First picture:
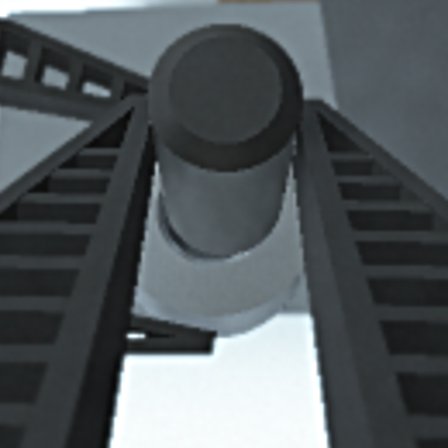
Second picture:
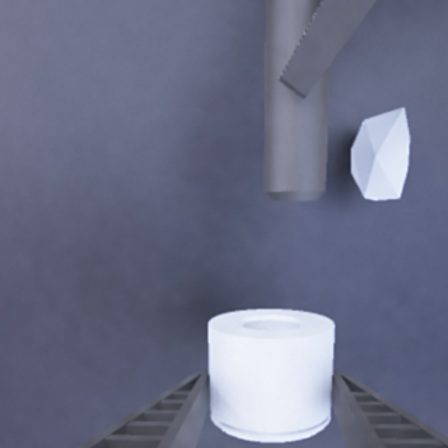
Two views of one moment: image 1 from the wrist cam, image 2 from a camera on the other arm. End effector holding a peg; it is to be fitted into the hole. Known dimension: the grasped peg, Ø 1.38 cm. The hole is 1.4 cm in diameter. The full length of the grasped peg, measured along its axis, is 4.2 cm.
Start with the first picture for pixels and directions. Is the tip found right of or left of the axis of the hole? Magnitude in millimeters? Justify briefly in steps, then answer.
Tip at [223, 200], hole at [212, 209]
Gap along the axis ≈ 27.8 mm
Pushed straight in, it lands at [222, 247]
Its miss has a component of 9.4 px right
Scale that way ≈ 7.21 px/mm
Offset = 9.4 / 7.21 = 1.3 mm
=> Right, 1.3 mm
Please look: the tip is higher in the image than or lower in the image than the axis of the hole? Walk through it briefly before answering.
Tip at [223, 200], hole at [212, 209]
Gap along the axis ≈ 27.8 mm
Pushed straight in, it lands at [222, 247]
Its miss has a component of 38.0 px down in the image
Scale that way ≈ 7.13 px/mm
Offset = 38.0 / 7.13 = 5.3 mm
=> Lower
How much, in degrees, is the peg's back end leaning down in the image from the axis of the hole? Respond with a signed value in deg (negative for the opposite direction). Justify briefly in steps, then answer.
Tip at [223, 200]
30 mm back along its center line: [224, 127]
If it were straight, that would be at [224, 127]
The difference has a component of 0.0 px down in the image
At about 10.1 px/mm, that's 0.0 / 10.1 = 0.0 mm
Its back end leans asin(0.0 / 30) = 0° that way
=> 0
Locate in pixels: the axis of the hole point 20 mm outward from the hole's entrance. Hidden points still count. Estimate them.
[212, 173]
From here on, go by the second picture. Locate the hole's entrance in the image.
[270, 322]
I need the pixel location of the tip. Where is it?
[294, 200]
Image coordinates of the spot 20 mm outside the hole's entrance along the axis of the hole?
[271, 236]
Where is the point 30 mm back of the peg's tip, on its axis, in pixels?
[297, 53]
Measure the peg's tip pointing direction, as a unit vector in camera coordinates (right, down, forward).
[0.01, 0.97, 0.26]
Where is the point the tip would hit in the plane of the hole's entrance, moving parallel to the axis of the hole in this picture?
[291, 320]
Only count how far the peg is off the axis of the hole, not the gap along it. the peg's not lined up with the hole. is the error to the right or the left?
to the right
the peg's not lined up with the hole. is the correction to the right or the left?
to the left
